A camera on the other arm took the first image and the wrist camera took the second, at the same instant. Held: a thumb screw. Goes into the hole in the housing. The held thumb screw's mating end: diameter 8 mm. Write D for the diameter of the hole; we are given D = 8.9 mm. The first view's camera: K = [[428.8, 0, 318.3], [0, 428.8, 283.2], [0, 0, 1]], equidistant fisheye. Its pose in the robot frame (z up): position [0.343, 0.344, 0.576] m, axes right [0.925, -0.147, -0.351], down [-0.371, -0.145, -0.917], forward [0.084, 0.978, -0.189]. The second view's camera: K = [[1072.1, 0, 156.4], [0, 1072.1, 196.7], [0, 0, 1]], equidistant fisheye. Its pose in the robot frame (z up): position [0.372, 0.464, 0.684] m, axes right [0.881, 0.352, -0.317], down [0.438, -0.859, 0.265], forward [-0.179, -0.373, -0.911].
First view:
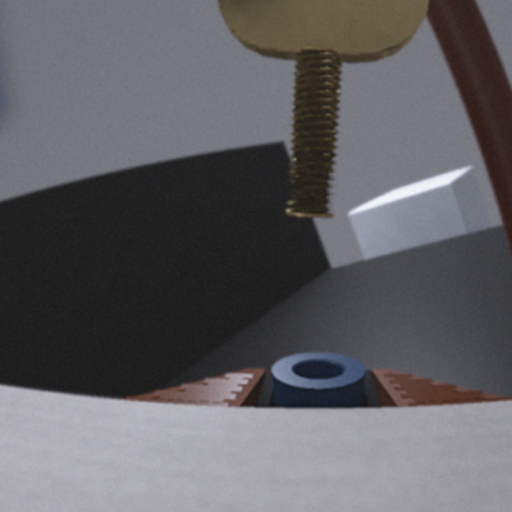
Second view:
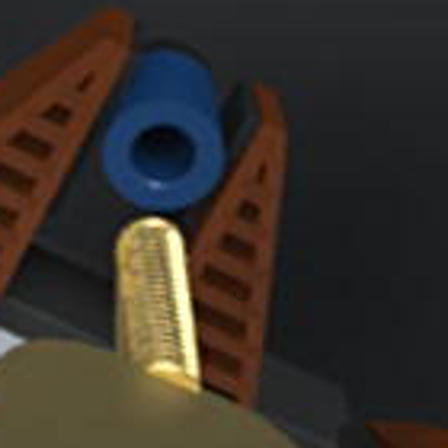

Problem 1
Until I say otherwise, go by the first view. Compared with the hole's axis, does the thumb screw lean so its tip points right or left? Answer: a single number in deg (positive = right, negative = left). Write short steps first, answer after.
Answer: Tip at (310, 216)
30 mm back along its center line: (320, 40)
If it were straight, that would be at (310, 40)
The difference has a component of 9.4 px right
At about 6.03 px/mm, that's 9.4 / 6.03 = 1.6 mm
Its tail end leans asin(1.6 / 30) = 3° that way, so its tip points left
Final answer: -3
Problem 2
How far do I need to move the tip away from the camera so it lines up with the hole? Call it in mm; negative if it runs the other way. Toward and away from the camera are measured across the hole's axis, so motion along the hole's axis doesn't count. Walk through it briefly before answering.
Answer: The first view: tip at (310, 216), hole at (318, 368)
The second view: tip at (150, 247), hole at (163, 155)
Let g be the gap along the axis, d the offset away from the first view's camera, and s the offset to the right in the first view
s ≈ -1.4 mm
In the first view it looks 24.4 mm out along the axis: 0.92 g + 0.38 d = 24.4
In the second view it looks 10.6 mm out along the axis: 0.41 g - 0.8 d + 0.44 s = 10.6
Solving: g = 26.7 mm, d = -0.4 mm
Final answer: 0.4
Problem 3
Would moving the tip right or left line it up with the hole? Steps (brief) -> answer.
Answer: Tip at (310, 216), hole at (318, 368)
Gap along the axis ≈ 26.6 mm
Pushed straight in, it lands at (311, 369)
Its miss has a component of 7.7 px left
Scale that way ≈ 5.67 px/mm
Offset = 7.7 / 5.67 = 1.4 mm
Final answer: right
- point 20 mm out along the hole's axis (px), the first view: (318, 255)
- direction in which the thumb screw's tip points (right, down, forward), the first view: [-0.05, 0.98, 0.20]
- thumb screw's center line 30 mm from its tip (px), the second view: (160, 415)
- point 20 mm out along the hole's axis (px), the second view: (163, 223)
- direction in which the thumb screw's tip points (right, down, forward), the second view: [-0.04, -0.47, 0.88]
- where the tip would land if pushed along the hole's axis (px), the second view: (152, 154)
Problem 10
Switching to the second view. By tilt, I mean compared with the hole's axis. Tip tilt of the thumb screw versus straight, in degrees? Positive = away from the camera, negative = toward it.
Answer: -2°
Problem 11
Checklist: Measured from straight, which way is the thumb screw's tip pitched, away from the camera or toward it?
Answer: The tip is pitched 2° toward the camera.
